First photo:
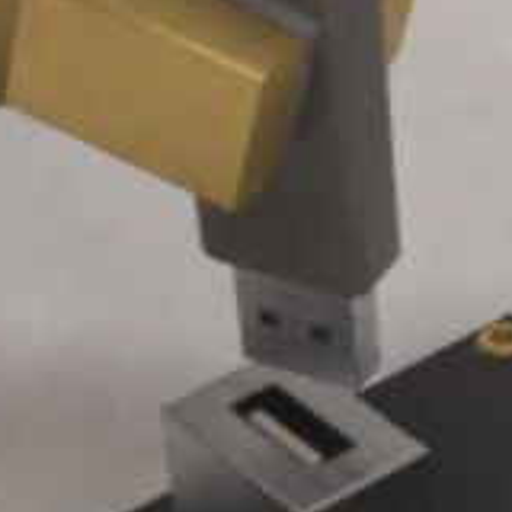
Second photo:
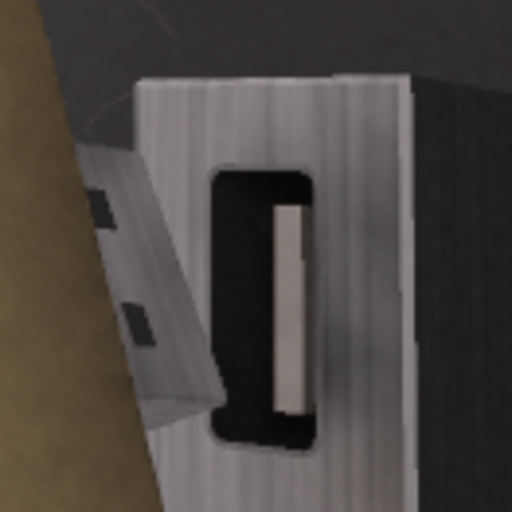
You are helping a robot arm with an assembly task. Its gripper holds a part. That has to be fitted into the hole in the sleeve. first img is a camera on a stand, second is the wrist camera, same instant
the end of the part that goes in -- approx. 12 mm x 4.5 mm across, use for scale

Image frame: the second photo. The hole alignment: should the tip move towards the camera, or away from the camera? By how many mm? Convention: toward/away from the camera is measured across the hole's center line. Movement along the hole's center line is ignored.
2 mm towards
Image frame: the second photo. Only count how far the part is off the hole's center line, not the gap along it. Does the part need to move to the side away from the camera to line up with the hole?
No
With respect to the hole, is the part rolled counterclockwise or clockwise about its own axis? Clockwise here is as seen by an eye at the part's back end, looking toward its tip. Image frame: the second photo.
Counterclockwise
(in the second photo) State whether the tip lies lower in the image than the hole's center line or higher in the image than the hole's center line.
Higher
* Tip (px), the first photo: (312, 362)
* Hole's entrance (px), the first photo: (292, 425)
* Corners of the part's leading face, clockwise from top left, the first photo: (266, 330), (383, 365), (358, 394), (241, 358)
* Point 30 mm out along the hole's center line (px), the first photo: (262, 143)
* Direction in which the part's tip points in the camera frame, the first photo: [0.06, 0.72, 0.69]
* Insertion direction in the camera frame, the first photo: [0.06, 0.75, 0.66]
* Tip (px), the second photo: (144, 289)
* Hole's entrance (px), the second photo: (262, 306)
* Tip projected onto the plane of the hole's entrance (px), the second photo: (215, 290)
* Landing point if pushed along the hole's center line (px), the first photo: (317, 417)
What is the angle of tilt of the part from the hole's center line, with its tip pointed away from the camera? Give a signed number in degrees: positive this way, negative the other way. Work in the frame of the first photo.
3
